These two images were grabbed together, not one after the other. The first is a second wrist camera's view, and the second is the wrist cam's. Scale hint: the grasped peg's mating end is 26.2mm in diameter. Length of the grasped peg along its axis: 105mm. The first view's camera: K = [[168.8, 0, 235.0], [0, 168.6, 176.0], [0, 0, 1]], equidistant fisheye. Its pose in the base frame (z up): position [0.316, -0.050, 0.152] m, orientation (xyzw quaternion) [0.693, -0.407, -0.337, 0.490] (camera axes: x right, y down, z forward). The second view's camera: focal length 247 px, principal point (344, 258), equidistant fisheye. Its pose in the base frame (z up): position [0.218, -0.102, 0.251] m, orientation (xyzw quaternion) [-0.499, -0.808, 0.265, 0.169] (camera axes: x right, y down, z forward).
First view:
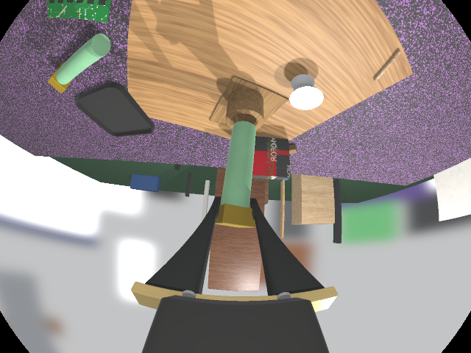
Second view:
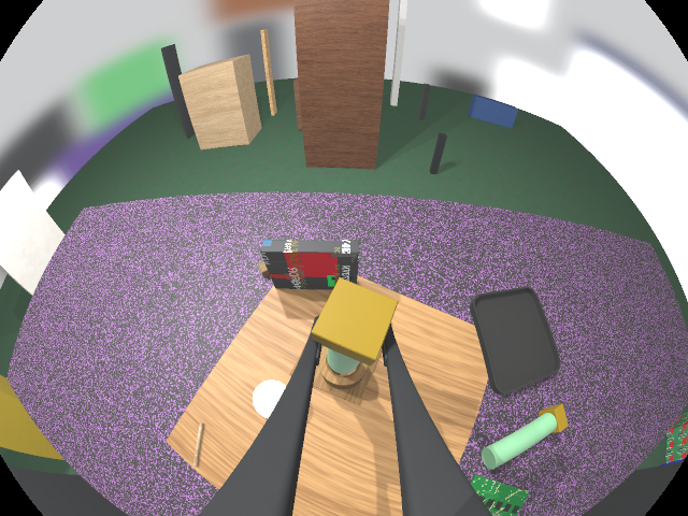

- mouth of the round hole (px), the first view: (244, 121)
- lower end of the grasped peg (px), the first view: (244, 128)
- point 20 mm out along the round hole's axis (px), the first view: (243, 136)
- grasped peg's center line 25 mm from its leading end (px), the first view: (242, 147)
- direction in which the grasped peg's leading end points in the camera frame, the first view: [0.12, -0.93, 0.34]
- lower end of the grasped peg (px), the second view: (343, 358)
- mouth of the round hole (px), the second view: (343, 360)
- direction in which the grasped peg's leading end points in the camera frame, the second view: [-0.06, 0.55, 0.83]
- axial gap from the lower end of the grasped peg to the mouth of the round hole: 9.5 mm
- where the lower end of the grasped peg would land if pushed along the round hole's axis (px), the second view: (343, 360)
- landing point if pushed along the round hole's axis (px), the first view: (244, 121)

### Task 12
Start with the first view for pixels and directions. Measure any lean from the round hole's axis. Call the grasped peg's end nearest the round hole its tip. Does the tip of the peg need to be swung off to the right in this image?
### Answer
No.

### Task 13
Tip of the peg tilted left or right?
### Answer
Right

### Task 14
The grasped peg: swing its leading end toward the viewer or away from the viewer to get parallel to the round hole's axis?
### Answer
toward

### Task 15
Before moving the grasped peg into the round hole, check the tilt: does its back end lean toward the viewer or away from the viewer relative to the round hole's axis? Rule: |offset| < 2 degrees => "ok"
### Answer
toward
